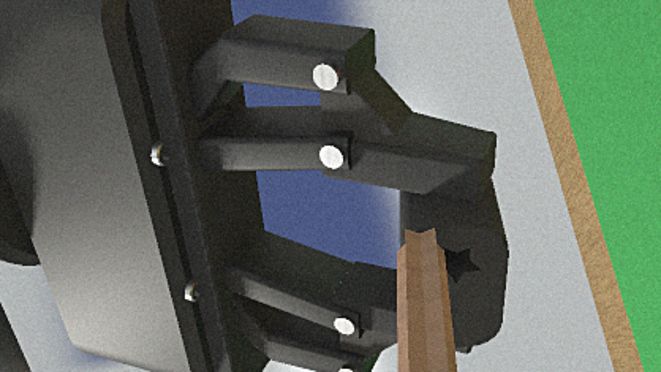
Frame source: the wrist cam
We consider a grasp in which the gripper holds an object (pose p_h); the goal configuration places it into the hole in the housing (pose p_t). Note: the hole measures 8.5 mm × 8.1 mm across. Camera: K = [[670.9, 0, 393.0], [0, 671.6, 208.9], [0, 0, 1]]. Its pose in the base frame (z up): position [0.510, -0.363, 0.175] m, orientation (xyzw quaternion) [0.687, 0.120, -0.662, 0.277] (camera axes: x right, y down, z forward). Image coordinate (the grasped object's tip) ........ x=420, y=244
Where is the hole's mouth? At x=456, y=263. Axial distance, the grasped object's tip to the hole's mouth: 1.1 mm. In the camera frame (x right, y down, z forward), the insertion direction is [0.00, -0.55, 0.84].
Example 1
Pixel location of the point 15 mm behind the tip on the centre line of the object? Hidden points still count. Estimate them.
x=423, y=303
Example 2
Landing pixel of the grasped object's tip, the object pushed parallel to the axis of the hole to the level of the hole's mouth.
x=420, y=240
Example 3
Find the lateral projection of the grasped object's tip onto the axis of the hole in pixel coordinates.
x=457, y=267
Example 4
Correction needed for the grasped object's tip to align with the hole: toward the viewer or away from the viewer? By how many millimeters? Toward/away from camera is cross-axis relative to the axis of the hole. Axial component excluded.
5.7 mm away
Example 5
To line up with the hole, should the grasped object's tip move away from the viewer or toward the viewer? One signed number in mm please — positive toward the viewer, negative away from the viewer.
-5.7
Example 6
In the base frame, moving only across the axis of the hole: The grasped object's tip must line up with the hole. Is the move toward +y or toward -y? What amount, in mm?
6.2 mm -y
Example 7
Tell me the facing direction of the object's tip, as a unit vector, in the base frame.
[-1.00, -0.01, -0.09]
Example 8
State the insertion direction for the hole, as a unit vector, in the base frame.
[-1.00, 0.00, -0.10]
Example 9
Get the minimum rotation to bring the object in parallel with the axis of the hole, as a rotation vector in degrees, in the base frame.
[0, 0, -1]
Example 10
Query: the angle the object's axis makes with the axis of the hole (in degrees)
1
